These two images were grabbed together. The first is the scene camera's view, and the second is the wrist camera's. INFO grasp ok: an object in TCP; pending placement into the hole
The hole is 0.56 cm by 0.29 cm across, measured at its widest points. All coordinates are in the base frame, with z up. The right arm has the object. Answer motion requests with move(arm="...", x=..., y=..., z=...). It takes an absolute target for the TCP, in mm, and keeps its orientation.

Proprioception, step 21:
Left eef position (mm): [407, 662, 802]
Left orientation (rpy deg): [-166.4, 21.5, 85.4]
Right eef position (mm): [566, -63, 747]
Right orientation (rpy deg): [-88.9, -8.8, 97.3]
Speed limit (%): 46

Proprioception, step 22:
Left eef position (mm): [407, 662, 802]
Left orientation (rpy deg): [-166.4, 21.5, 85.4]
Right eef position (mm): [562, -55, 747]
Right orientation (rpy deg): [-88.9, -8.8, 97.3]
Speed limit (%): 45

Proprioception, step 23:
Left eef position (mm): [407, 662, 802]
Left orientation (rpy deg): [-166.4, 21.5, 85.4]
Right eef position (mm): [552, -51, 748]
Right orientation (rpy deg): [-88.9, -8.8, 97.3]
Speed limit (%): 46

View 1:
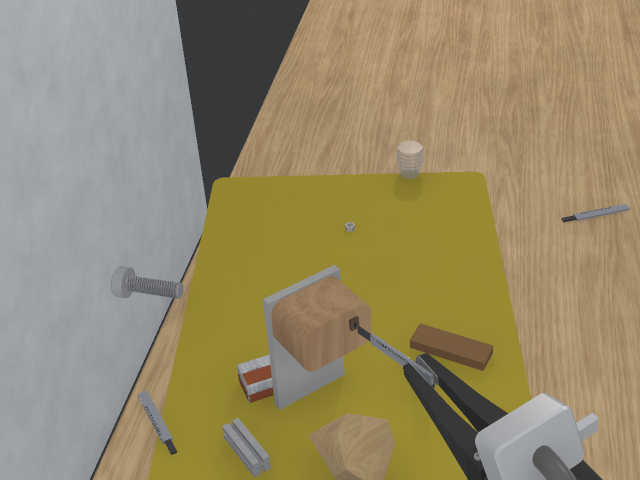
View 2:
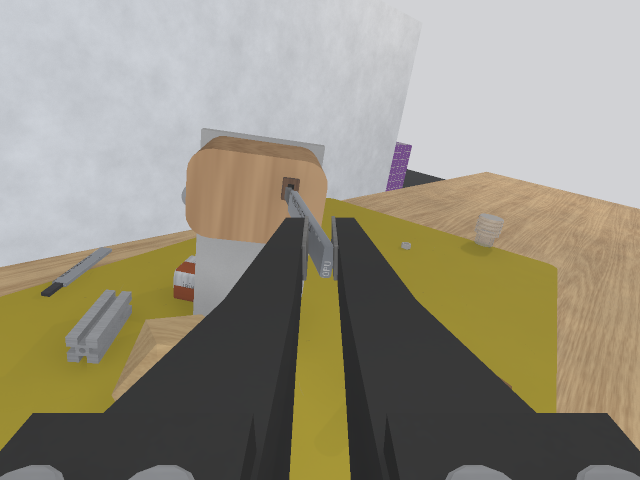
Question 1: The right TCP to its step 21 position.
move(arm="right", x=566, y=-63, z=747)
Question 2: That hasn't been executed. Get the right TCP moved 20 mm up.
move(arm="right", x=552, y=-51, z=768)
